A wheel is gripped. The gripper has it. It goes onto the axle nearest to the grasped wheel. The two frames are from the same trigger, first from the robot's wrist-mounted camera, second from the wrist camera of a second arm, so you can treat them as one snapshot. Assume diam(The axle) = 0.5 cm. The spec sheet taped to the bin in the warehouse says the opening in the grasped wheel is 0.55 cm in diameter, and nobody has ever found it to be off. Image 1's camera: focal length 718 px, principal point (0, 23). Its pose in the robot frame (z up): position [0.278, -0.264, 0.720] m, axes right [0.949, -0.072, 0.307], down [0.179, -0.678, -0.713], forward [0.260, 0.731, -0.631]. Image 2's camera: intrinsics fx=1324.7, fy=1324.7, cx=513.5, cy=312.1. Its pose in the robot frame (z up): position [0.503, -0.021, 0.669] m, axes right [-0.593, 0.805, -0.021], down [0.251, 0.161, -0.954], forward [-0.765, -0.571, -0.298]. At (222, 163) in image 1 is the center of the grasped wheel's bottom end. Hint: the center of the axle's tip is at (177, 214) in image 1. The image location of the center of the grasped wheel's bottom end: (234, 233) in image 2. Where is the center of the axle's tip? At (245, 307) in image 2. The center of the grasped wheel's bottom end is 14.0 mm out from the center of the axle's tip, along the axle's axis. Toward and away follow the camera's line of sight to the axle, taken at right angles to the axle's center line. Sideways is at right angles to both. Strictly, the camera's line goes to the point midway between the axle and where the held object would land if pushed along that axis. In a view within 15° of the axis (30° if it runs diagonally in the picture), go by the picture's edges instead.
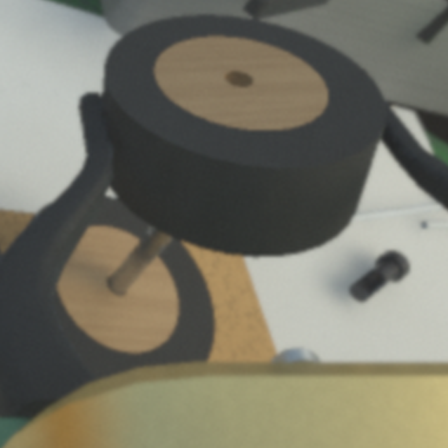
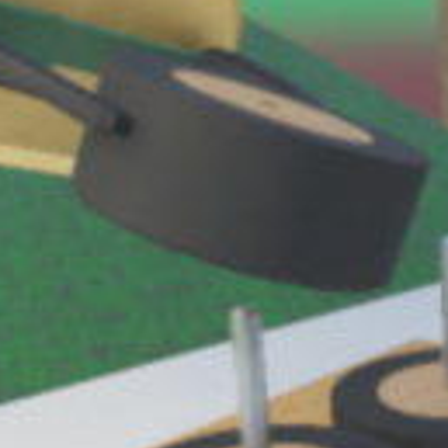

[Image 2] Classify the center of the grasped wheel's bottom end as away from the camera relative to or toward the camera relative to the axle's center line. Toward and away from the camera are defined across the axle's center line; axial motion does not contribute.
toward

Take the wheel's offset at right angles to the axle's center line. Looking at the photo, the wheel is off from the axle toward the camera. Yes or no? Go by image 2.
Yes
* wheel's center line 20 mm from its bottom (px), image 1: (238, 83)
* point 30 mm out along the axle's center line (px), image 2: (229, 126)
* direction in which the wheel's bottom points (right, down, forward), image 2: [-0.34, 0.92, 0.19]
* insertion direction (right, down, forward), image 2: [0.02, 0.95, 0.30]
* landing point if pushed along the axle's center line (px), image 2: (241, 317)
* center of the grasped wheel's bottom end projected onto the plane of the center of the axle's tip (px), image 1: (190, 201)

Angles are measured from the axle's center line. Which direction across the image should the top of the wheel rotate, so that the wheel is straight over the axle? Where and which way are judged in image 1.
Right

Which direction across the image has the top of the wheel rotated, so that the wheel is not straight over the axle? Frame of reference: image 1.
Left

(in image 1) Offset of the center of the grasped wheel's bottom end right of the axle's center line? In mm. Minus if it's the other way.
0
